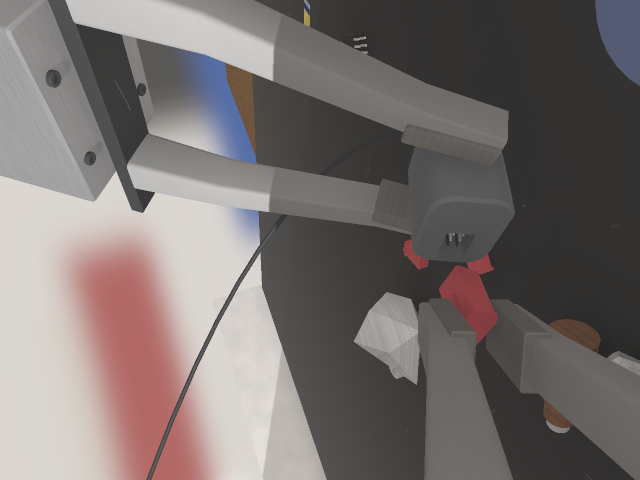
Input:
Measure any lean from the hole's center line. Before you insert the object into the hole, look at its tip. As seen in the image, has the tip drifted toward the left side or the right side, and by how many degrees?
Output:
The left side, 9 degrees
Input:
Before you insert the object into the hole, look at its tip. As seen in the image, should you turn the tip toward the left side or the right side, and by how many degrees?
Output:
The right side, 9 degrees
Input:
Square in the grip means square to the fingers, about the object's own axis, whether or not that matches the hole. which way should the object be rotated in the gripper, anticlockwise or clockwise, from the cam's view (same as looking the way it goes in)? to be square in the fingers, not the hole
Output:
anticlockwise
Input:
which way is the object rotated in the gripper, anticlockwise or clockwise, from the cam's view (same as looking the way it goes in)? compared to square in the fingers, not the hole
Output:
clockwise
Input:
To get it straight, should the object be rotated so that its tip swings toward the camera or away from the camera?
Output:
Toward the camera
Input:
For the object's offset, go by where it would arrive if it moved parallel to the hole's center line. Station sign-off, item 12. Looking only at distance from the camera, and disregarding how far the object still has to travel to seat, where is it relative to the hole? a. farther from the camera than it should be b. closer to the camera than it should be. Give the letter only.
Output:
a
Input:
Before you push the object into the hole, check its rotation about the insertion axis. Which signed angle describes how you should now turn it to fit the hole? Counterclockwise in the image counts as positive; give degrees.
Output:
+18°
